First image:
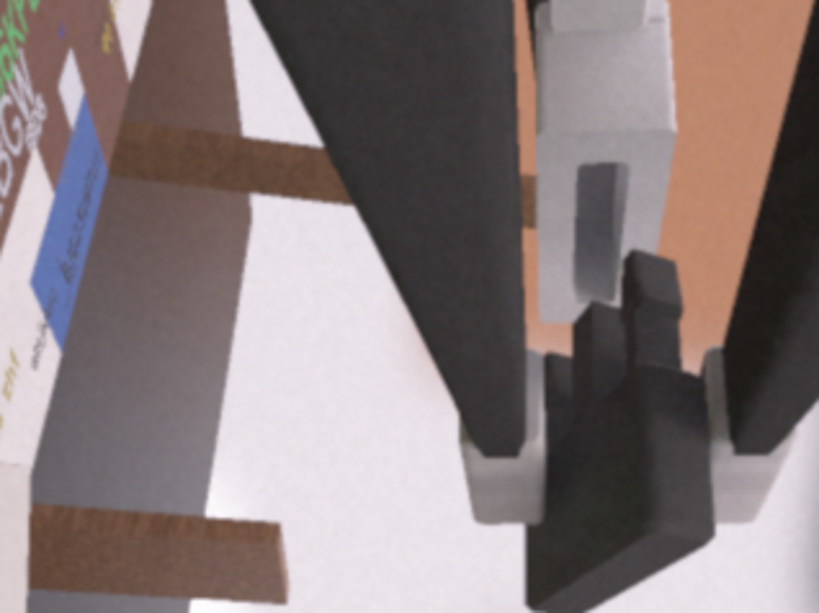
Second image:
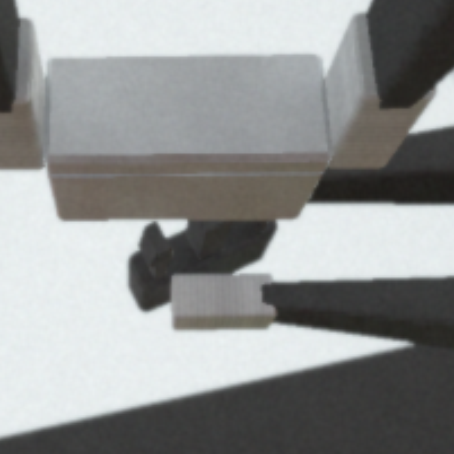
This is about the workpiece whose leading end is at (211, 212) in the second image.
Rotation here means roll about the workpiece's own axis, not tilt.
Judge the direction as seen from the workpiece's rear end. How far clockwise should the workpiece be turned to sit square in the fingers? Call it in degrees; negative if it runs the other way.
-25

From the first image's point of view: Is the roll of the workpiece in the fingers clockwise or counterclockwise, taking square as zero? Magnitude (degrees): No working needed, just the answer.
clockwise, 25 deg

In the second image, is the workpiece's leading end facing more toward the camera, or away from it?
toward
